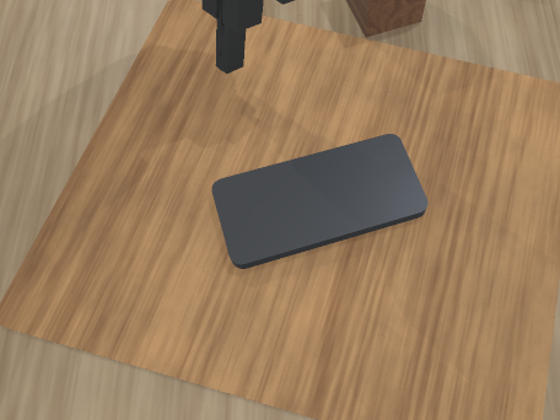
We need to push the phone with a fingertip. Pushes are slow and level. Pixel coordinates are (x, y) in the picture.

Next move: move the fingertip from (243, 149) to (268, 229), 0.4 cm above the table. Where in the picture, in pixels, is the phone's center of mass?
(319, 198)

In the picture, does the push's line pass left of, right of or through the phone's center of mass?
Left of it

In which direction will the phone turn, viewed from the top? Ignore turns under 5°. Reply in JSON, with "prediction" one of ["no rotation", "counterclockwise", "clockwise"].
{"prediction": "counterclockwise"}
